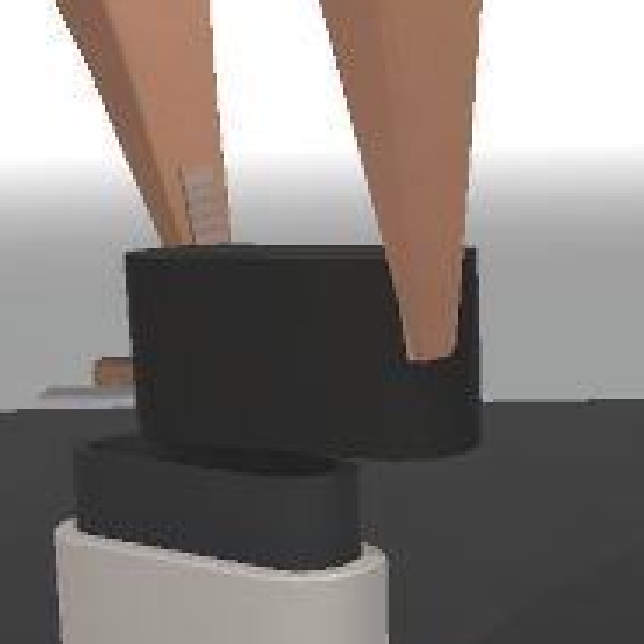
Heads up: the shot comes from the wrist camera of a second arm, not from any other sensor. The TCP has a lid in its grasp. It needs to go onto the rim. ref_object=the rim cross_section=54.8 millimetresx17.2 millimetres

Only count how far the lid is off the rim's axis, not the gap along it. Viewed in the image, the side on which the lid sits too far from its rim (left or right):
Right
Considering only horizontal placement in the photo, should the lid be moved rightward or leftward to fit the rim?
It should be moved leftward.
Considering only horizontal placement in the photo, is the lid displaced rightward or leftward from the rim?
It's displaced rightward.
